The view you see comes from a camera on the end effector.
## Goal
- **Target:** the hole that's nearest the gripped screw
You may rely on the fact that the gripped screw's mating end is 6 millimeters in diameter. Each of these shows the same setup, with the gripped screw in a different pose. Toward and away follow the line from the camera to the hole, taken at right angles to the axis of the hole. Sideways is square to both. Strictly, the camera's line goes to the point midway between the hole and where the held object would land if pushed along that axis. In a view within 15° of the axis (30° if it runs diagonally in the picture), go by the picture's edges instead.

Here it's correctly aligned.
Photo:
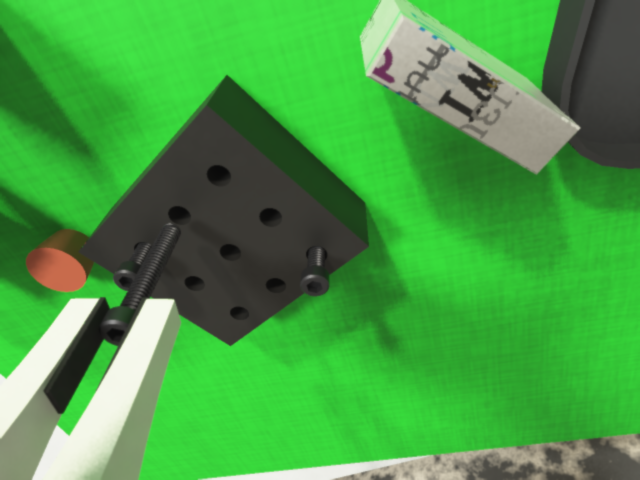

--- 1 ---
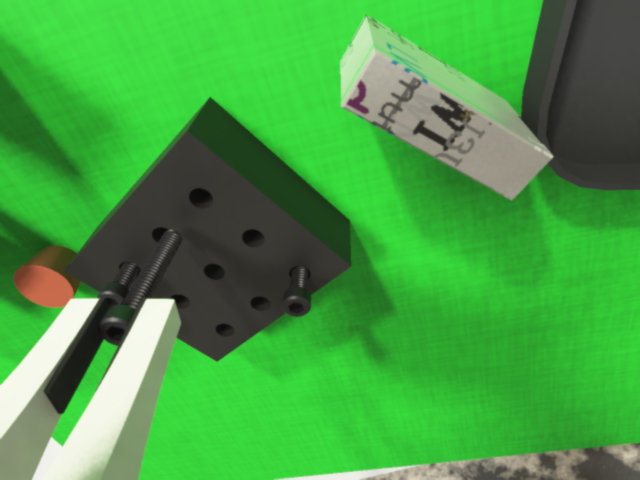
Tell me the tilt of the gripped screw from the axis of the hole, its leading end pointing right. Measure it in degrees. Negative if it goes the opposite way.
2
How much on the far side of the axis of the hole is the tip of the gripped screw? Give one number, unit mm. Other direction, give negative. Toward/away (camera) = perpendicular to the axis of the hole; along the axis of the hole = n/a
-6.4
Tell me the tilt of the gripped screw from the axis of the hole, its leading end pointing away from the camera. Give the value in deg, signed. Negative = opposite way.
3
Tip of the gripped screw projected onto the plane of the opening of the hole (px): (178, 227)
